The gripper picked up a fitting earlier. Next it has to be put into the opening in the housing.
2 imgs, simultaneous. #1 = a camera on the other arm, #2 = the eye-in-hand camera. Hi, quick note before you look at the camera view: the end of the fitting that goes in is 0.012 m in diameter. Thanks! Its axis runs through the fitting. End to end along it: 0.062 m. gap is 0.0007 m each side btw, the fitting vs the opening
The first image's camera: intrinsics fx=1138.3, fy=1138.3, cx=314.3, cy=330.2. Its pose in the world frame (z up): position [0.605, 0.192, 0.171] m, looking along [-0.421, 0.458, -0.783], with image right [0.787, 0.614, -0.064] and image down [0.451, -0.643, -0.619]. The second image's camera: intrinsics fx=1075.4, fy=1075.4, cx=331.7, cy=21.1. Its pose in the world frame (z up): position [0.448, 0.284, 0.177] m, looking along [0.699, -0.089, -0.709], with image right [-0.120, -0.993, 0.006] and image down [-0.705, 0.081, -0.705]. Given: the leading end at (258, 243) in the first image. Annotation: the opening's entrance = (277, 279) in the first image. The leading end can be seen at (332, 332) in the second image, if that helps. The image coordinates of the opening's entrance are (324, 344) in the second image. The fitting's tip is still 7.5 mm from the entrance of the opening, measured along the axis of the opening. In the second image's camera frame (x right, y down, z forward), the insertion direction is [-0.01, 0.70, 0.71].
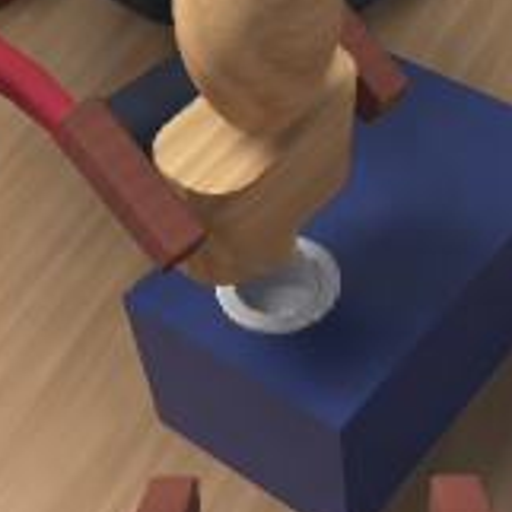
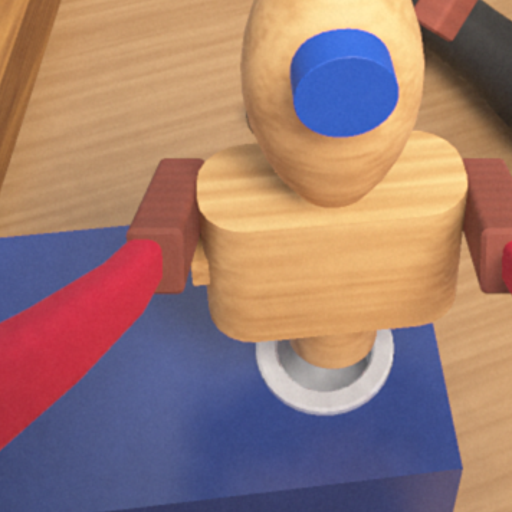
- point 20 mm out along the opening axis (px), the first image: (265, 187)
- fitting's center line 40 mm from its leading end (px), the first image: (258, 45)
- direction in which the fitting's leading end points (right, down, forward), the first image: [-0.04, 0.54, 0.84]
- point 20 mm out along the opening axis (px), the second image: (324, 267)
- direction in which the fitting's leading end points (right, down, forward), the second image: [0.00, 0.80, 0.60]
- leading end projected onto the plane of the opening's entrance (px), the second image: (331, 359)
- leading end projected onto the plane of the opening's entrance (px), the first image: (263, 275)

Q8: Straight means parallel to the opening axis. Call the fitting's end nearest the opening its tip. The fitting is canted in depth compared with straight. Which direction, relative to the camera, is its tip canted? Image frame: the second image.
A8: Toward the camera

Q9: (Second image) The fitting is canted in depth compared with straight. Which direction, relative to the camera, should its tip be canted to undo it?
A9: Away from the camera

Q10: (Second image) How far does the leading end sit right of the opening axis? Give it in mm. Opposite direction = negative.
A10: 1

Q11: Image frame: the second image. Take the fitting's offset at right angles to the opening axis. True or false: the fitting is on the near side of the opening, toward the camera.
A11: True

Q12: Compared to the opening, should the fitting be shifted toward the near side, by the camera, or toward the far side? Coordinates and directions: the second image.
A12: Toward the far side, 2 mm.

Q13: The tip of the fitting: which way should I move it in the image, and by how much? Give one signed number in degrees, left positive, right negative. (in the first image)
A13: -5°

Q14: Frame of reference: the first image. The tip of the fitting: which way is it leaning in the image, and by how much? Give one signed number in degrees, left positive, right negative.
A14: 5°
